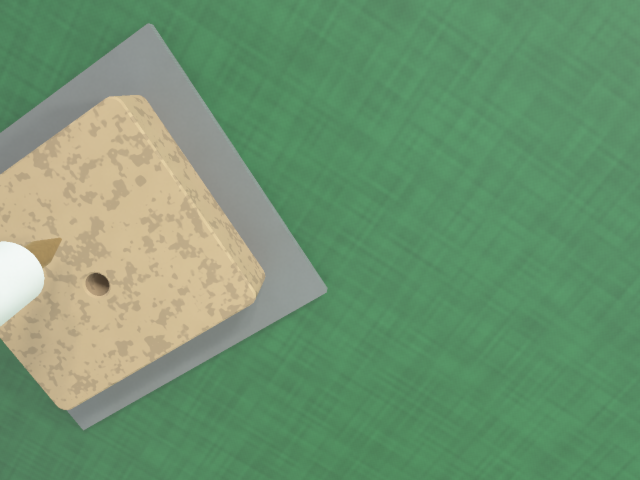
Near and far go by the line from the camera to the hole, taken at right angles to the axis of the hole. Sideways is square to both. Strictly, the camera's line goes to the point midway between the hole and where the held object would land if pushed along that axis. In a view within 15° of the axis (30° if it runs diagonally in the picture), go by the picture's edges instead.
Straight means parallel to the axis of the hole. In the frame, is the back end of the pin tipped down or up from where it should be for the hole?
down

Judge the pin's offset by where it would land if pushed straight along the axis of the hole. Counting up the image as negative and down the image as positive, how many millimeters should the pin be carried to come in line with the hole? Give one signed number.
+13.9 mm

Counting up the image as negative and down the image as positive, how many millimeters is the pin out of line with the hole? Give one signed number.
-13.9 mm

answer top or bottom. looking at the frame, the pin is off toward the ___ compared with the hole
top
